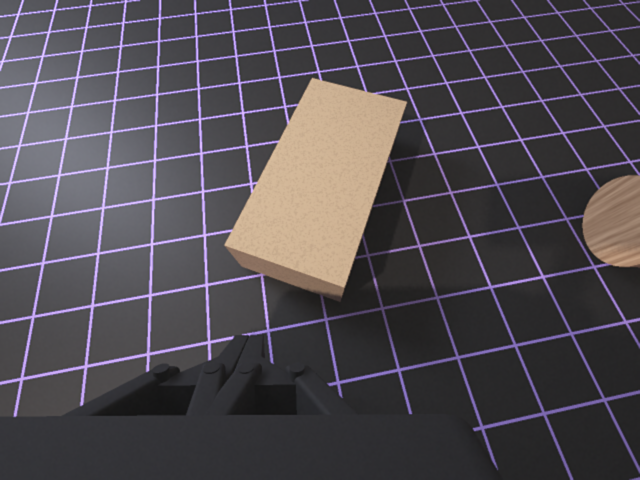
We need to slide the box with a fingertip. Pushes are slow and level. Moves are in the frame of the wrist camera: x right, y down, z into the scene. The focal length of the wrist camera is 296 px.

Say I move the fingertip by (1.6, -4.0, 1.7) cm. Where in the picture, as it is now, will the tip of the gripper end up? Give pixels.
(294, 255)

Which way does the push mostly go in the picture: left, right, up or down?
up

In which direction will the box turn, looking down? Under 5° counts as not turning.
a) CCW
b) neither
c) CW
b
